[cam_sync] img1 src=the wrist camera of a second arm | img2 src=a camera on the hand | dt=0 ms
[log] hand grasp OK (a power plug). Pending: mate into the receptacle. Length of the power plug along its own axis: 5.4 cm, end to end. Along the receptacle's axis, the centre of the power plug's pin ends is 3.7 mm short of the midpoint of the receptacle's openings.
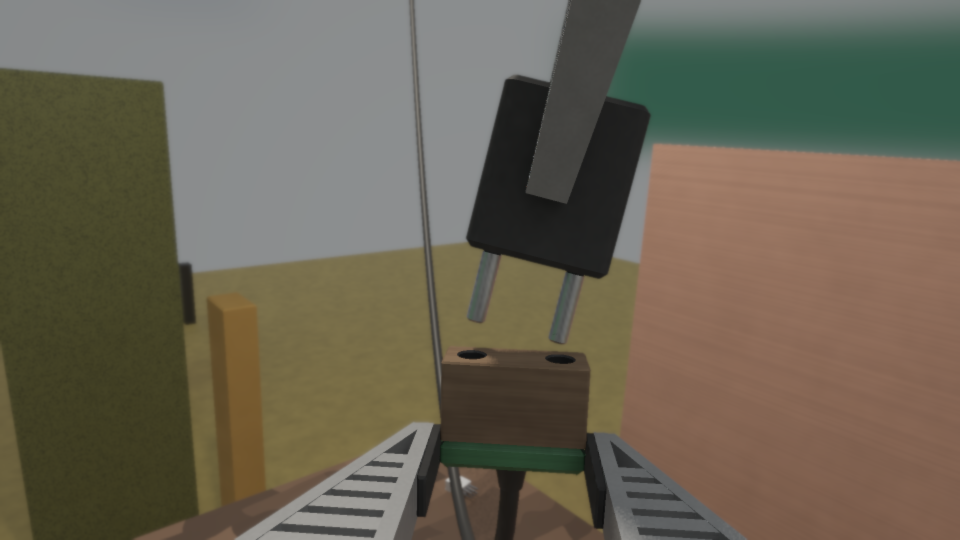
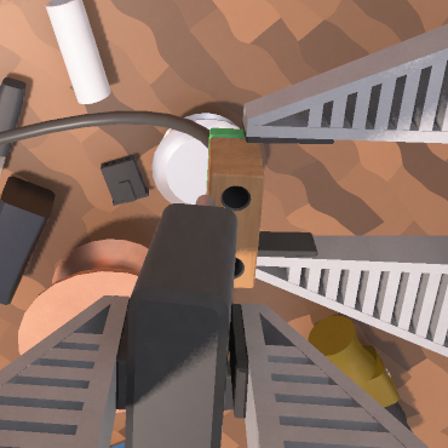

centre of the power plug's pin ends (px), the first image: (515, 331)
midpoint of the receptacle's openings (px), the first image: (515, 356)
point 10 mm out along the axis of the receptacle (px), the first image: (517, 311)
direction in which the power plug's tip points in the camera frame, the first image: [-0.24, 0.97, 0.08]
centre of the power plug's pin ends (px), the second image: (203, 243)
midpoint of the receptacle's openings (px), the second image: (233, 234)
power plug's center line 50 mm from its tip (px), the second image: (176, 377)
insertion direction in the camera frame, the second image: [0.08, -0.44, 0.89]
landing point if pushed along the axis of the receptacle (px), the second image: (203, 233)
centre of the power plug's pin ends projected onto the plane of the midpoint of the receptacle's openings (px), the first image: (515, 347)

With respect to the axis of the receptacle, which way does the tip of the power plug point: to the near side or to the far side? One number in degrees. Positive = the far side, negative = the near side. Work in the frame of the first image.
-5

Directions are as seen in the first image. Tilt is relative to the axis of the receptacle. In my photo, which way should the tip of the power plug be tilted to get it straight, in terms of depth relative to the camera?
Away from the camera

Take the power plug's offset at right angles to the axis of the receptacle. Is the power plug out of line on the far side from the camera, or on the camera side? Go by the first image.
On the far side from the camera, 7 mm.

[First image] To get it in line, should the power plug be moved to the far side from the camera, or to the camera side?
To the camera side, 7 mm.

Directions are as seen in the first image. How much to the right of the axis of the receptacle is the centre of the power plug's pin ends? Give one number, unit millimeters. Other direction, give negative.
0

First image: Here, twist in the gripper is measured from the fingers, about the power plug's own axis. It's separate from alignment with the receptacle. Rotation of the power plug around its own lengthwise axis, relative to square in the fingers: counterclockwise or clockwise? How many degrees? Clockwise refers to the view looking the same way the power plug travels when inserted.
clockwise, 1 degree

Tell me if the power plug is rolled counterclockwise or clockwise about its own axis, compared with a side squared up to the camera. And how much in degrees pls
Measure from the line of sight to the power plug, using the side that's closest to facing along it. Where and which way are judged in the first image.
counterclockwise, 3 degrees

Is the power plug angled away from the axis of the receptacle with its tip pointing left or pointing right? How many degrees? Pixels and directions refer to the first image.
left, 12 degrees

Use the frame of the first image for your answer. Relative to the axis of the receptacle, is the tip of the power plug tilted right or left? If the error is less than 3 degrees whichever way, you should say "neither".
left
